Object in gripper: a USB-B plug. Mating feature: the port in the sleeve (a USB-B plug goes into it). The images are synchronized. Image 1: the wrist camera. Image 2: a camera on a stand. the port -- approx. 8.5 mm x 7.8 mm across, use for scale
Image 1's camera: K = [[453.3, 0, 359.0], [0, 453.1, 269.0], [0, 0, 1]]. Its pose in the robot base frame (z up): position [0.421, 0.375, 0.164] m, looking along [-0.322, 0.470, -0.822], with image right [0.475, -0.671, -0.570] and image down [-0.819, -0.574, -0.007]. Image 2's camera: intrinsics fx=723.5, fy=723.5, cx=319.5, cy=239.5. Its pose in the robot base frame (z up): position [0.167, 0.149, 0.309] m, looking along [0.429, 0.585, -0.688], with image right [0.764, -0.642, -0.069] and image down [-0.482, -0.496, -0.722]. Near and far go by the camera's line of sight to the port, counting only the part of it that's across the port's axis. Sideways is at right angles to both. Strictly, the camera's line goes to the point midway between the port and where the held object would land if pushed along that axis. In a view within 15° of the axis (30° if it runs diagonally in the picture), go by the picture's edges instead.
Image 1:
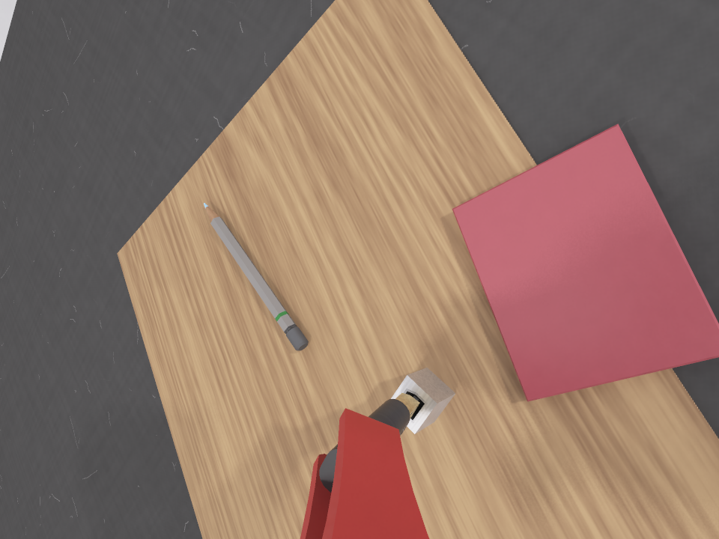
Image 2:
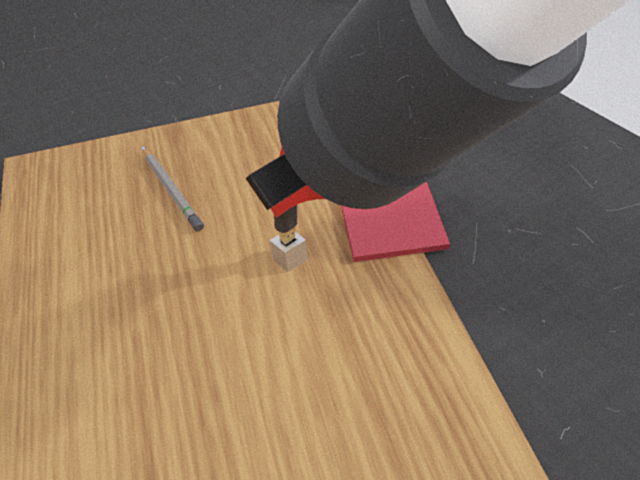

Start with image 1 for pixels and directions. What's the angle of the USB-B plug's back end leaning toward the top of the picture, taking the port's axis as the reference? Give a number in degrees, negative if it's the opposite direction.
-9

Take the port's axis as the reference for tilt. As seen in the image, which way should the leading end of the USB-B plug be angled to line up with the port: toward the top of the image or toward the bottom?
bottom
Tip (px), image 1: (406, 404)
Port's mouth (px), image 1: (410, 404)
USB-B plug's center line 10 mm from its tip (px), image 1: (396, 415)
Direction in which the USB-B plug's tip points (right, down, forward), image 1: [0.47, -0.11, 0.88]
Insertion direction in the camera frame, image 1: [0.57, 0.01, 0.82]
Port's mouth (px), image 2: (287, 240)
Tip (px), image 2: (286, 237)
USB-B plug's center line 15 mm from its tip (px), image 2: (285, 221)
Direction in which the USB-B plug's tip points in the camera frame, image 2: [-0.01, 0.62, 0.79]
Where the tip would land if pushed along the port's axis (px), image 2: (286, 239)
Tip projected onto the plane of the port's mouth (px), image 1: (409, 403)

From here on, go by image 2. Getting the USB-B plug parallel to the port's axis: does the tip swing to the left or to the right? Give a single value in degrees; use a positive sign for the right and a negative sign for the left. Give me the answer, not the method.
4

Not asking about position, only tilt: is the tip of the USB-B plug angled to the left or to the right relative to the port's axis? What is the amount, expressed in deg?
4° left
